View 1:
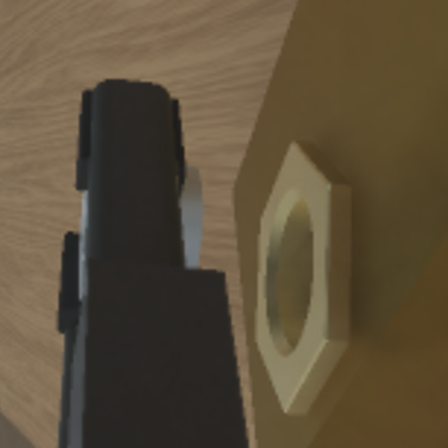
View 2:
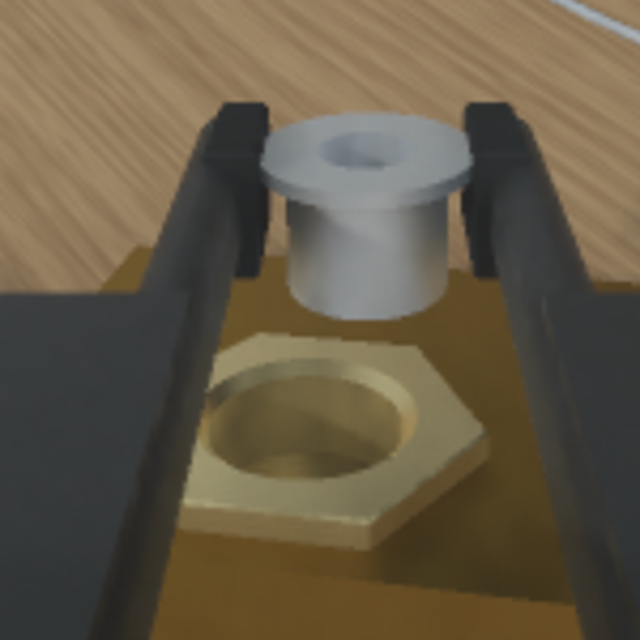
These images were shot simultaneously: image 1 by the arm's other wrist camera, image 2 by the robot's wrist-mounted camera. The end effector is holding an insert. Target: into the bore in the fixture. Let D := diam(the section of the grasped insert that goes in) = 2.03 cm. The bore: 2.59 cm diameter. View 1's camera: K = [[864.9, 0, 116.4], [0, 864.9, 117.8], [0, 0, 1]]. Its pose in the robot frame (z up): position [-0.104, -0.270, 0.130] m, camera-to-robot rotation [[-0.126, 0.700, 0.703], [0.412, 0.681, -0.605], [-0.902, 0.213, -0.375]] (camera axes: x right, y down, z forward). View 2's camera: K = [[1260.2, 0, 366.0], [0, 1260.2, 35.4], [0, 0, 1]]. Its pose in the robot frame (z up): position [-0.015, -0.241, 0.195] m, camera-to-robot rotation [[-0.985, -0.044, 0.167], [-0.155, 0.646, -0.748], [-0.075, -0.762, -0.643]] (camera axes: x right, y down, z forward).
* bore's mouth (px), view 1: (287, 270)
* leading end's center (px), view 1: (190, 225)
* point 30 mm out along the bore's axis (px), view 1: (120, 255)
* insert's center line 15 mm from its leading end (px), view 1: (103, 219)
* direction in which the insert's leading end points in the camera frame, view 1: [0.99, 0.08, 0.09]
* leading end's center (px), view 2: (368, 281)
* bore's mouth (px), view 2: (305, 414)
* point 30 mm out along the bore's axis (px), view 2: (303, 201)
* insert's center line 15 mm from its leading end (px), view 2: (366, 172)
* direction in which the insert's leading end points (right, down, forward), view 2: [0.01, 0.96, 0.28]
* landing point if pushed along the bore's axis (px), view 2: (368, 412)
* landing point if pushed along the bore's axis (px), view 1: (298, 235)

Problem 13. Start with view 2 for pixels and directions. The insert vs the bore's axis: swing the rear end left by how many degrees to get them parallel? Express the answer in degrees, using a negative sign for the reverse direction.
-1

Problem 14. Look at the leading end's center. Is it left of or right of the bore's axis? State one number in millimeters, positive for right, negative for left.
8.2

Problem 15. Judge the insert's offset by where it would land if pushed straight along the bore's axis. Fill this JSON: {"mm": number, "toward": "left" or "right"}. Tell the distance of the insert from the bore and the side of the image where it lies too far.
{"mm": 8.2, "toward": "right"}

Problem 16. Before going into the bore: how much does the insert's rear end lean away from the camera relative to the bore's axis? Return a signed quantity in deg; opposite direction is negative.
-2

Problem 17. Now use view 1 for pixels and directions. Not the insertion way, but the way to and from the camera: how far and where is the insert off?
5.3 mm too close to the camera
